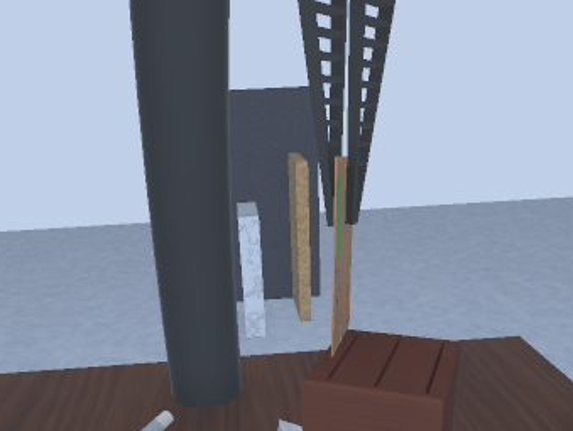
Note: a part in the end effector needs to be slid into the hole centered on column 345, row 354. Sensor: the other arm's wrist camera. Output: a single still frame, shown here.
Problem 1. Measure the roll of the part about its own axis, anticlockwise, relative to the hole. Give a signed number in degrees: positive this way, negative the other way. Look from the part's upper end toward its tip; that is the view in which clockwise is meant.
7.5
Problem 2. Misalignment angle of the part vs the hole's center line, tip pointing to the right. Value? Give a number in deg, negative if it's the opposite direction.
-1.3
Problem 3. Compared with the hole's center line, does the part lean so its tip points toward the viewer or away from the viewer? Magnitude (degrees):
6.3° toward
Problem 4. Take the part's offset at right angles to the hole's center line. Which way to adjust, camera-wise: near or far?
Near.
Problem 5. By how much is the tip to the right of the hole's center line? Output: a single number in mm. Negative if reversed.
-2
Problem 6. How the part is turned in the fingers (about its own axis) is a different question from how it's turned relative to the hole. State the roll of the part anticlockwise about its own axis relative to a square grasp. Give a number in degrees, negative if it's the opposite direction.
28.8
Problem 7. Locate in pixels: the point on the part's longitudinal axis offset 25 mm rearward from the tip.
(342, 290)
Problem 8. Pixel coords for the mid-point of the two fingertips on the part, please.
(342, 225)
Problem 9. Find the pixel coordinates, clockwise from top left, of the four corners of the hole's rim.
(357, 333), (360, 333), (330, 378), (326, 378)
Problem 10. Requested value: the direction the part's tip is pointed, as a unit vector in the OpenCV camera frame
[0.01, 0.95, 0.32]
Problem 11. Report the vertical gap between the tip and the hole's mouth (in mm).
4
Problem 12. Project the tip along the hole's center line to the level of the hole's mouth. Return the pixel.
(340, 347)
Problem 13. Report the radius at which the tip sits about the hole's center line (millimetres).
8
